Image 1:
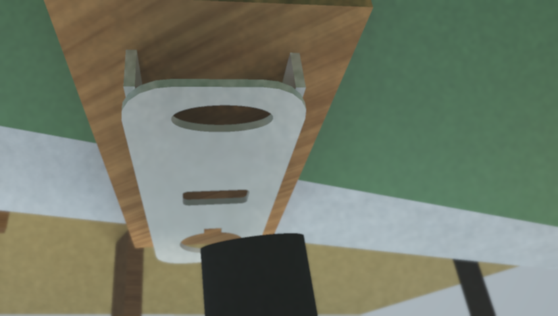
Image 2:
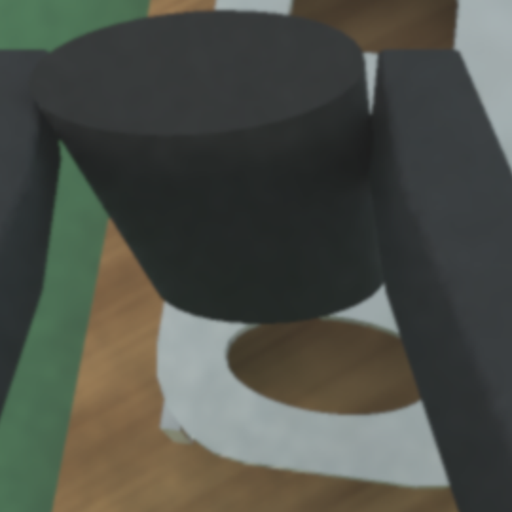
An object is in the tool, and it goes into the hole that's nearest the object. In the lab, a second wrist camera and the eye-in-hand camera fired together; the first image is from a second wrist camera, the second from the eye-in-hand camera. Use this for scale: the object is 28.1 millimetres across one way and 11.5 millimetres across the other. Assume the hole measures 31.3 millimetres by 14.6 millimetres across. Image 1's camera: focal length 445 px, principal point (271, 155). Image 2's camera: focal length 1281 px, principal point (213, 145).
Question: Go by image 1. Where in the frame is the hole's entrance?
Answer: (223, 119)

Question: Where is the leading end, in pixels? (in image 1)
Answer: (252, 242)

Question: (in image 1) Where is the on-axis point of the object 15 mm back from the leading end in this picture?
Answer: (259, 299)

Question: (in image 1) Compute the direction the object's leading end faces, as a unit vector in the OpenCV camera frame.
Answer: [-0.14, -0.88, 0.45]

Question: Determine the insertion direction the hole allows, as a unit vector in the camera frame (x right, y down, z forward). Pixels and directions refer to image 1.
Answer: [-0.11, -0.87, 0.48]

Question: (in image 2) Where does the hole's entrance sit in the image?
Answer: (328, 363)

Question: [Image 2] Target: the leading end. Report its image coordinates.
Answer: (268, 278)

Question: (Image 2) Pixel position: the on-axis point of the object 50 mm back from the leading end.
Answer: (201, 93)

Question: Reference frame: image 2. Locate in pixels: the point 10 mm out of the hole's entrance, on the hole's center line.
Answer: (325, 348)

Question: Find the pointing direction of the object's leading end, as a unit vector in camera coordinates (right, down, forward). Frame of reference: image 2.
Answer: [0.15, 0.41, 0.90]

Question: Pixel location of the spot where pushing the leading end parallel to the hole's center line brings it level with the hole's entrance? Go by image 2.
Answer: (291, 350)

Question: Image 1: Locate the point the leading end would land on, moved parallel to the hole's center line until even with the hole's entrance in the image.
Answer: (241, 121)

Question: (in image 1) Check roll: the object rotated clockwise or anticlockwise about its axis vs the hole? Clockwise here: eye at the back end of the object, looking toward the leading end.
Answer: anticlockwise

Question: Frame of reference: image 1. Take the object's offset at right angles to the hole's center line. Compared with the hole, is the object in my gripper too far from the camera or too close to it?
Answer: It's too far from the camera.

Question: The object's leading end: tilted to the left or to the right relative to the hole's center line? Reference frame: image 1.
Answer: left

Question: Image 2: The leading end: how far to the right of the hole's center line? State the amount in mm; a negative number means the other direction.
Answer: -5.5

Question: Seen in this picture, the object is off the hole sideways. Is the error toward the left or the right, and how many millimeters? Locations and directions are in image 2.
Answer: Toward the left, 5.5 mm

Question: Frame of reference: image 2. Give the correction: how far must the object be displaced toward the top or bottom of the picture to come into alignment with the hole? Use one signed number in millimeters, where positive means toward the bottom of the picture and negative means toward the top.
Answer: +2.2 mm

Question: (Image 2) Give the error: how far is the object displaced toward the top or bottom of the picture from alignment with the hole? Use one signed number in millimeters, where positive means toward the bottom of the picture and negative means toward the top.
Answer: -2.2 mm
